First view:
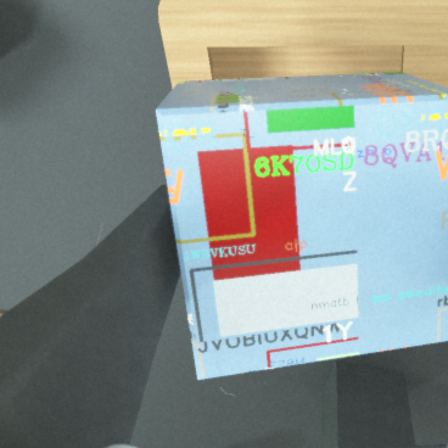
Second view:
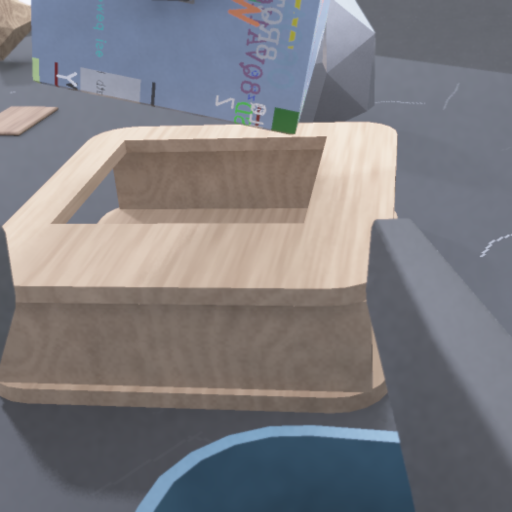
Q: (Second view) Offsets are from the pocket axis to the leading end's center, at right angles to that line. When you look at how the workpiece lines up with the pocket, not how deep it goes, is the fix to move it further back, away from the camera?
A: No
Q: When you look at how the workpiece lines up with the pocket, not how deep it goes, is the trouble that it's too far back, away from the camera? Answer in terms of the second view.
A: Yes
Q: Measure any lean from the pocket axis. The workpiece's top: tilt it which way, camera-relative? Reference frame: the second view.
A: Away from the camera.
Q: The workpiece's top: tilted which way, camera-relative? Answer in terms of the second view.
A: Toward the camera.
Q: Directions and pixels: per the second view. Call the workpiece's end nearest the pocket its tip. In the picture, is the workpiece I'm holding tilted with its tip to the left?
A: Yes
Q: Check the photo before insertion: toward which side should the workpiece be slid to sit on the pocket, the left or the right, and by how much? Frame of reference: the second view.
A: The left, 1 mm
